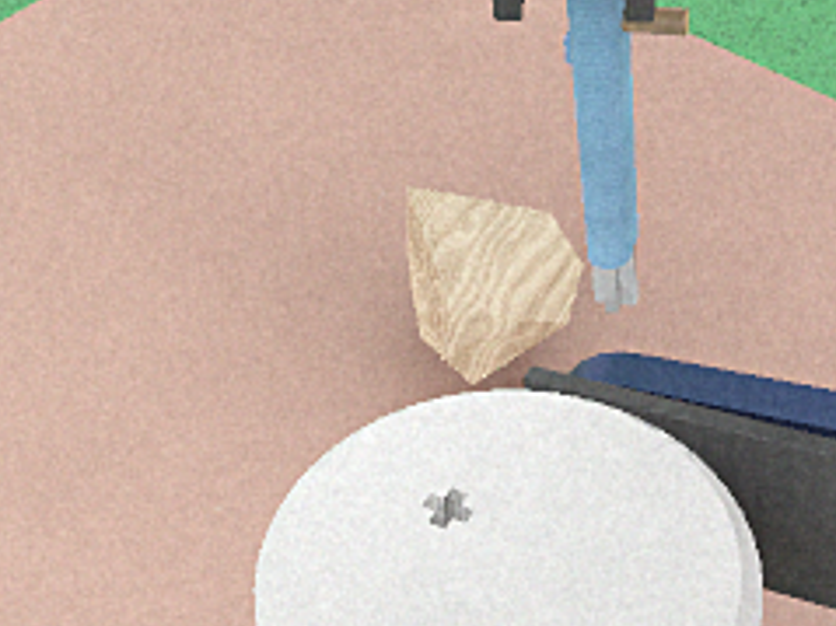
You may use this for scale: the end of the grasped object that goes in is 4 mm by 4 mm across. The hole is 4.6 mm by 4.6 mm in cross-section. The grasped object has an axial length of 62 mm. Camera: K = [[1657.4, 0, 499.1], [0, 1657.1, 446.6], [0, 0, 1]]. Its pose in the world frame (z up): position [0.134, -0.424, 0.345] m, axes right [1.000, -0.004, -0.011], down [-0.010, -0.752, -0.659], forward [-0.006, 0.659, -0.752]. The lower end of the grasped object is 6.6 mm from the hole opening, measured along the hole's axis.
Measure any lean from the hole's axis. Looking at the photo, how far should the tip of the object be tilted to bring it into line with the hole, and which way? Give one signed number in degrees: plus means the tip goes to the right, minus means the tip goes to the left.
-5°
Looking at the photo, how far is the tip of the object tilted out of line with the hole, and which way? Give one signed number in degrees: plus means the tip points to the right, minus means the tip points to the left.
5°
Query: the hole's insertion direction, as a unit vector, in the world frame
[0.00, 0.00, -1.00]
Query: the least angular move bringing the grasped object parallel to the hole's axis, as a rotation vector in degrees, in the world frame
[3, 5, 0]
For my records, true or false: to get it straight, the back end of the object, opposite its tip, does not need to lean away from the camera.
True
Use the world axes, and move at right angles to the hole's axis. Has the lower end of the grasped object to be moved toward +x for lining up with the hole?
no
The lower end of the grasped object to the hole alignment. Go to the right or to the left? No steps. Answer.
left
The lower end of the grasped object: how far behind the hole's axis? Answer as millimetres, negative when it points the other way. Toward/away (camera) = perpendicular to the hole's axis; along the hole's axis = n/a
20.4
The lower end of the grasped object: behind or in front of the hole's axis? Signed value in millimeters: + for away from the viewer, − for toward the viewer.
20.4
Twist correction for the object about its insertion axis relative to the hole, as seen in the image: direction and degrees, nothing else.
clockwise 11°
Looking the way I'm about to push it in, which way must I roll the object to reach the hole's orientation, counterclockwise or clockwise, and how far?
Clockwise, 11°.
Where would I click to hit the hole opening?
(448, 508)
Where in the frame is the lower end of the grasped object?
(616, 299)
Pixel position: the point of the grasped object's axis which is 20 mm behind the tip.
(605, 126)
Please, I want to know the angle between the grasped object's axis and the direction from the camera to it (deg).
49
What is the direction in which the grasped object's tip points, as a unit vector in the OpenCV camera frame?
[0.10, 0.69, 0.72]
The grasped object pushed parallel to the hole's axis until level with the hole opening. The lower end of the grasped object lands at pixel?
(613, 348)
